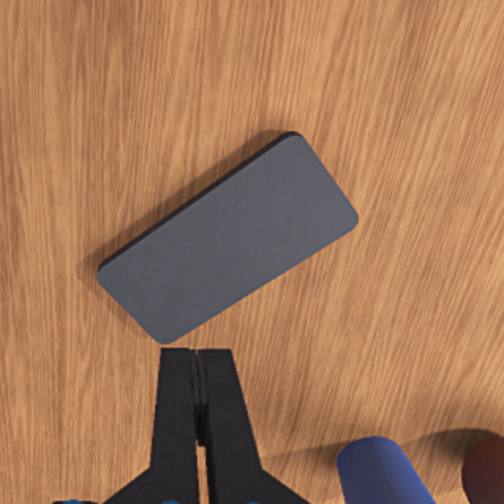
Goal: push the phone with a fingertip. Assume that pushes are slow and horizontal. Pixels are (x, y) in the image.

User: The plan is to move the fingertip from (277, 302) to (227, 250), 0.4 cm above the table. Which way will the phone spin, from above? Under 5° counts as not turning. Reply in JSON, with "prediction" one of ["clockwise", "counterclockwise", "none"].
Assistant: {"prediction": "none"}
